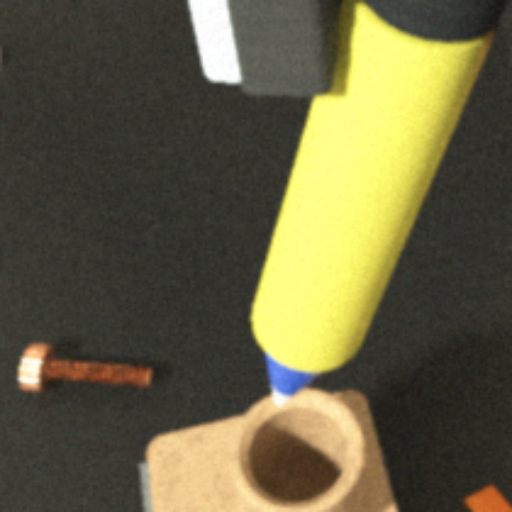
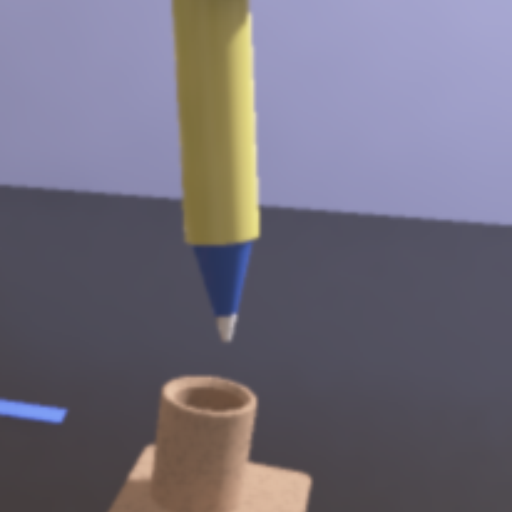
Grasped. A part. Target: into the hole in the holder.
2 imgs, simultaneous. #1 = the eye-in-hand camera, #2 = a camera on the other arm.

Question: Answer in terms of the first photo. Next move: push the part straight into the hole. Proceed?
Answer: No. Tilt the part's back end 11.2 deg left, pivoting on its bottom. Move the part 2.8 mm right and 1.0 mm closer to the camera. Then push it straight in.
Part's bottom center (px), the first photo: (280, 400)
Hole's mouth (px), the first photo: (298, 448)
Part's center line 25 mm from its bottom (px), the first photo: (308, 322)
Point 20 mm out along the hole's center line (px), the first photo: (296, 392)
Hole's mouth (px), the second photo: (209, 394)
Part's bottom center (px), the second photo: (226, 339)
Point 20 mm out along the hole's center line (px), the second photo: (219, 321)
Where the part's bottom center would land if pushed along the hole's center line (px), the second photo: (218, 398)
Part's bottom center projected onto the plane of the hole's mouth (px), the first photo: (282, 445)
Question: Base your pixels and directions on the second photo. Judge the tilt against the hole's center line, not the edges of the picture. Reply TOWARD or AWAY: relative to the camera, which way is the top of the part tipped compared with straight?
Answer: AWAY
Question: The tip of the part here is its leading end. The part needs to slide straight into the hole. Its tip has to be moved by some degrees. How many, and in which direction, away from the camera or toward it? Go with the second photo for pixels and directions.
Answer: 4.7 degrees, away from the camera.
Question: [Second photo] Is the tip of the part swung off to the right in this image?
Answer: Yes.
